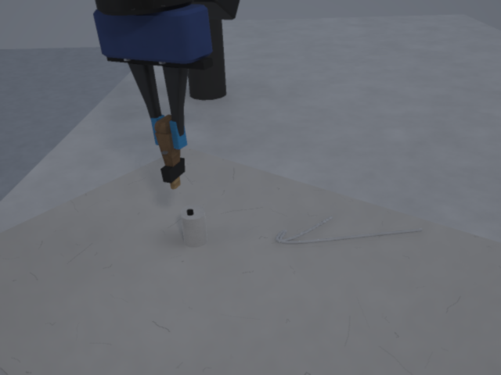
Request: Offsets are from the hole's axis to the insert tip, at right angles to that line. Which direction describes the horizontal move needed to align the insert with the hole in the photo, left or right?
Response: Right

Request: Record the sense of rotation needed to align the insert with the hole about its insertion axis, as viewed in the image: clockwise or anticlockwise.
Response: anticlockwise

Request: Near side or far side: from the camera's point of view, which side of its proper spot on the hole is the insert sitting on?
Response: Near side

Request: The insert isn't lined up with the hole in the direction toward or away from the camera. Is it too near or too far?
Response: Too near
